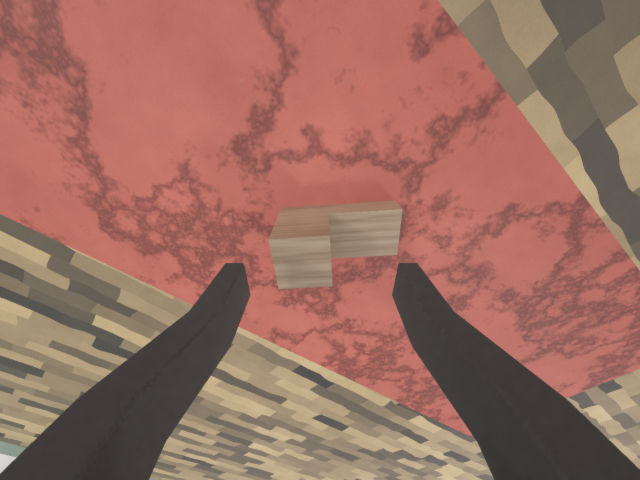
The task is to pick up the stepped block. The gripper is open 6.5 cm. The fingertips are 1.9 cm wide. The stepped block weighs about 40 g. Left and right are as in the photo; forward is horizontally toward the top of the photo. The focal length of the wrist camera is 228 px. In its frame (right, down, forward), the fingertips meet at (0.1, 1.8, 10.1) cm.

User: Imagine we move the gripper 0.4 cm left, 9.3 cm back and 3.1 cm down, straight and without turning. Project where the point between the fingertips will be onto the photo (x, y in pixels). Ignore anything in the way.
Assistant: (315, 350)

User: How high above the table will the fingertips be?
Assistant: 3.4 cm

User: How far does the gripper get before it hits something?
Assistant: All the way

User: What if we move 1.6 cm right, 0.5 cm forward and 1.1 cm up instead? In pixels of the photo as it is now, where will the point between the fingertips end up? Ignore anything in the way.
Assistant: (363, 289)

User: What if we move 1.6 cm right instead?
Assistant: (356, 280)

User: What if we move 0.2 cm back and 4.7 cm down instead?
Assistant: (321, 233)

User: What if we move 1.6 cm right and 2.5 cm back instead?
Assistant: (353, 320)

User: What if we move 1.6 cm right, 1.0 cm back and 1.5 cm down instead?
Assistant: (351, 277)

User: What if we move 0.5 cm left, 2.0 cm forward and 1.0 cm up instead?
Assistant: (308, 255)

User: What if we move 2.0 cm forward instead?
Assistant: (321, 240)

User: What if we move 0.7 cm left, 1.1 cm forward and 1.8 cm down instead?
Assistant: (306, 238)
